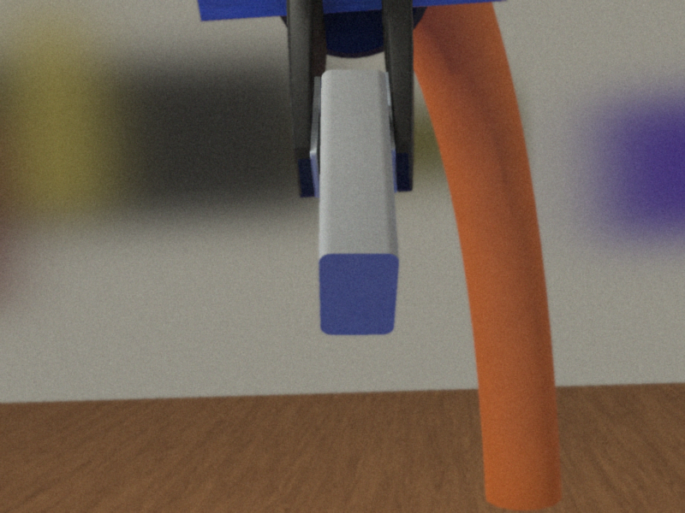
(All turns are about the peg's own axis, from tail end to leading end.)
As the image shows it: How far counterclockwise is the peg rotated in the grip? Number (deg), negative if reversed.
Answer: -4

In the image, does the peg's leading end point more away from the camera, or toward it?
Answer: Toward
